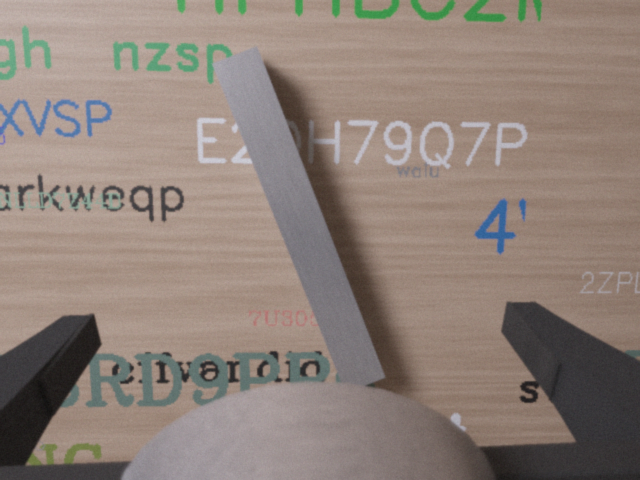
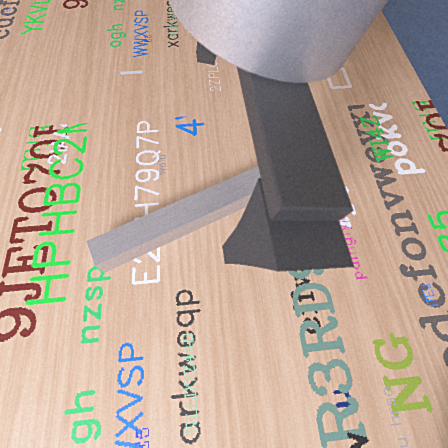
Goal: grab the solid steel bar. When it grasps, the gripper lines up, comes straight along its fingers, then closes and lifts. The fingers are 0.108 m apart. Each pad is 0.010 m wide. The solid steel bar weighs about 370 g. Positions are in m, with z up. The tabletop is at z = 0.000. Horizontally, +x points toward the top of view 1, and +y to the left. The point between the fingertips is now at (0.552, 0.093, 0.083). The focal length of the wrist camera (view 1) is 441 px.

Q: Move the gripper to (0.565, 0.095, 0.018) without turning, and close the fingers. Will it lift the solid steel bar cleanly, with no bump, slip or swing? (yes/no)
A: no
